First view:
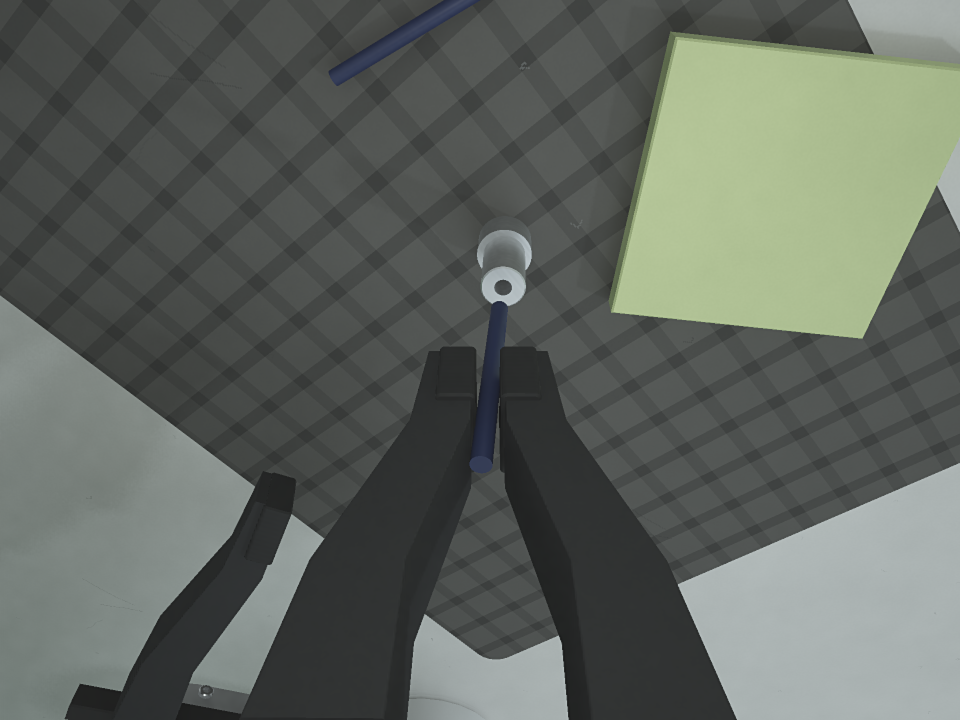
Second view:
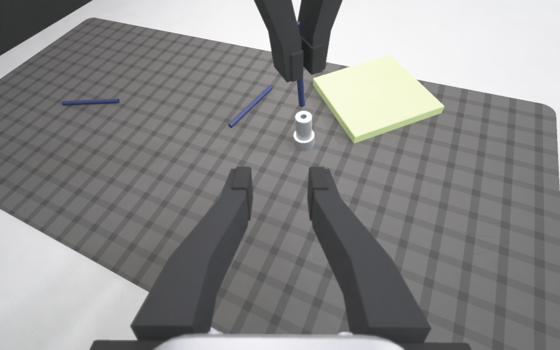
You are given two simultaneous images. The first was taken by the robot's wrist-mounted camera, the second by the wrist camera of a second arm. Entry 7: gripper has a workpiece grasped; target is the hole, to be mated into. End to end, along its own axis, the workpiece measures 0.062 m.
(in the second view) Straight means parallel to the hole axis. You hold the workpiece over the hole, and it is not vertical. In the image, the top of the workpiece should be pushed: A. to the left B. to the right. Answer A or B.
B

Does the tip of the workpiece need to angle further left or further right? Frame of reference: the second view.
Further left

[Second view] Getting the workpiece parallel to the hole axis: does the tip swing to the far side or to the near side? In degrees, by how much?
1° to the near side

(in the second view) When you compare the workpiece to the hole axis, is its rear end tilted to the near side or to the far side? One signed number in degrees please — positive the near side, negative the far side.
1

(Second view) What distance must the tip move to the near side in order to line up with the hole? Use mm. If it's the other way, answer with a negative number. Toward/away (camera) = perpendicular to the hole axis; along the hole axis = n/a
0
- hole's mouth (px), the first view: x=503, y=287
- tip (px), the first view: x=499, y=308
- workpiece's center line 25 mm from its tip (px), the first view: x=493, y=360
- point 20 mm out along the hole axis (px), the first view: x=501, y=324
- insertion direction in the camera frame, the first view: [0.05, -0.57, 0.82]
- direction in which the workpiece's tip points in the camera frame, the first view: [0.08, -0.56, 0.82]
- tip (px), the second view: x=302, y=104
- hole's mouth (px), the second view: x=303, y=116
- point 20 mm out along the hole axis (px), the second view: x=302, y=96
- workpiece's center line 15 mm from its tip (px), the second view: x=300, y=88
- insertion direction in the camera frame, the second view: [0.09, 0.57, 0.81]
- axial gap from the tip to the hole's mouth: 12 mm
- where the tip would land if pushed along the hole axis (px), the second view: x=302, y=116
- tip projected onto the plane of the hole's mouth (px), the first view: x=500, y=287

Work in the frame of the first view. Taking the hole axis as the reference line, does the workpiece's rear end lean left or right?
left

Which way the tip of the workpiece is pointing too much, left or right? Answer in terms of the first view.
It points too much to the right.
